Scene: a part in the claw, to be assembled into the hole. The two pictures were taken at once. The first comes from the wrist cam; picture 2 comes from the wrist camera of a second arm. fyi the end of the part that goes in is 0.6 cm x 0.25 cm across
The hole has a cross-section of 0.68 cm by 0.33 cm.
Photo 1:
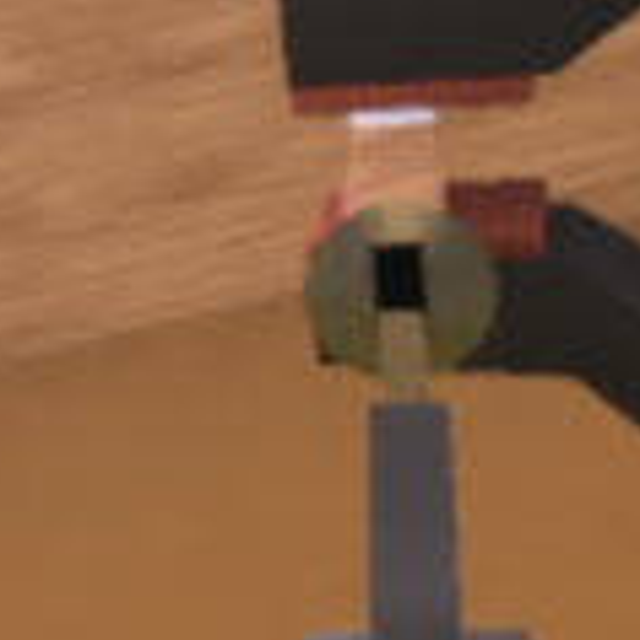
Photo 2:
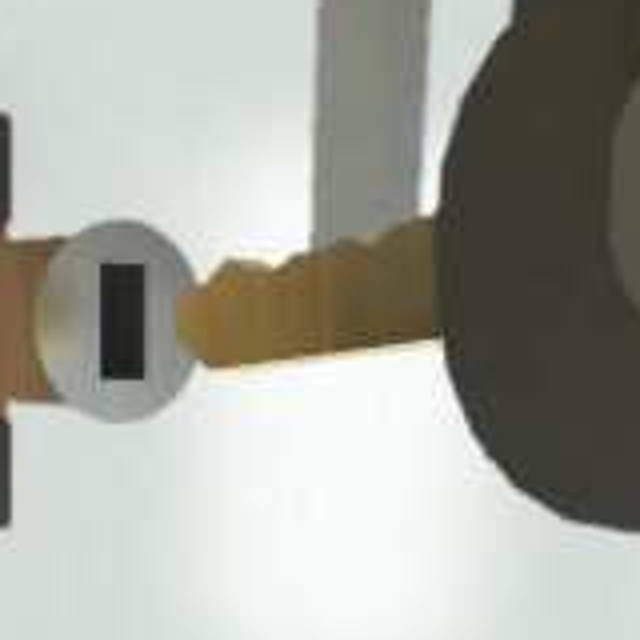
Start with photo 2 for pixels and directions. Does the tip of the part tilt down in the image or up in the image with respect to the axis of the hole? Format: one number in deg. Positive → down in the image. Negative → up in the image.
6

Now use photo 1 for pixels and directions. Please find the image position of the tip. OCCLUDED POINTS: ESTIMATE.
(402, 333)

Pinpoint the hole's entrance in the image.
(400, 293)

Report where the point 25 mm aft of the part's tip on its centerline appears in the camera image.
(410, 578)

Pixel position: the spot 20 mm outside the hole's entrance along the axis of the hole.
(401, 427)

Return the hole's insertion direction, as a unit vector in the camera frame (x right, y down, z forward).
[0.01, -0.38, 0.92]

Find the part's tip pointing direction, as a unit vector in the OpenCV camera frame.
[-0.01, -0.48, 0.88]

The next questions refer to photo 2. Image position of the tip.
(191, 322)

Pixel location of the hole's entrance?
(122, 321)

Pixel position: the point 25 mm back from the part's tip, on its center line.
(533, 261)

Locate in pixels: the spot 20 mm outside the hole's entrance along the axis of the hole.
(353, 321)

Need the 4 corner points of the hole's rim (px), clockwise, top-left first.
(99, 262), (145, 263), (145, 378), (99, 380)

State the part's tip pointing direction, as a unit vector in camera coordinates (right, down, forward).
[-0.61, 0.11, 0.79]

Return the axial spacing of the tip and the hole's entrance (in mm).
7 mm

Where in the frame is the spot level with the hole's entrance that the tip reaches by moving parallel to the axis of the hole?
(121, 322)

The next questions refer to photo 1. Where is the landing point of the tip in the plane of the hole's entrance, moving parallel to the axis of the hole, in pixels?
(401, 292)
